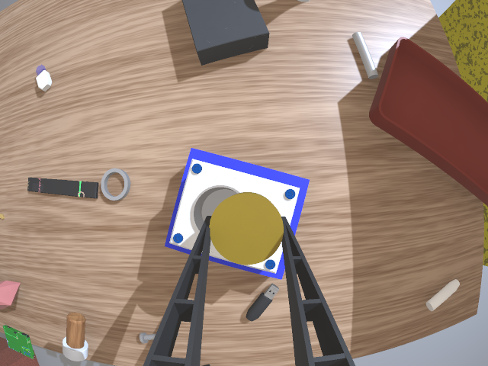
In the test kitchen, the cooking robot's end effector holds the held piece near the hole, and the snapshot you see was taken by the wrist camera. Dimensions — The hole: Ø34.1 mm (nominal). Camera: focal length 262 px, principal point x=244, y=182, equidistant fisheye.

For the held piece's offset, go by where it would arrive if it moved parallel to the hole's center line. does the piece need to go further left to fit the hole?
yes
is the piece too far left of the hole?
no
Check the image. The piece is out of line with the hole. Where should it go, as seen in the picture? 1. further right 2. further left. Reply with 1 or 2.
2
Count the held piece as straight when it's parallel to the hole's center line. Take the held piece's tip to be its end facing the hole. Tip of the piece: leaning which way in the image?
Right
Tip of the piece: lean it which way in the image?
Left
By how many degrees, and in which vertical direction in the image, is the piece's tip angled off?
8° up
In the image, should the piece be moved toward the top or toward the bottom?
Top
